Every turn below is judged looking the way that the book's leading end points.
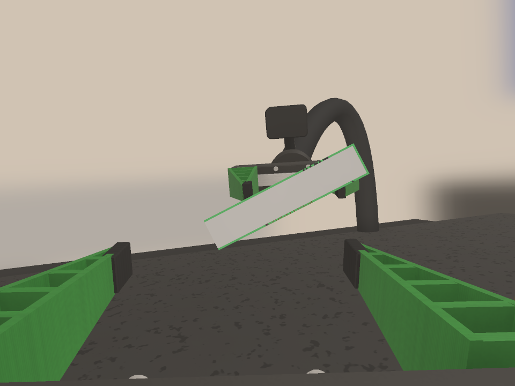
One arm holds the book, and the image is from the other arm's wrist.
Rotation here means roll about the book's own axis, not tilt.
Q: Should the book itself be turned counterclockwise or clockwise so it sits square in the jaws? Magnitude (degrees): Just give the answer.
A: counterclockwise, 24 degrees

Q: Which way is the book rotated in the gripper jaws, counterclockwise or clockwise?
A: clockwise
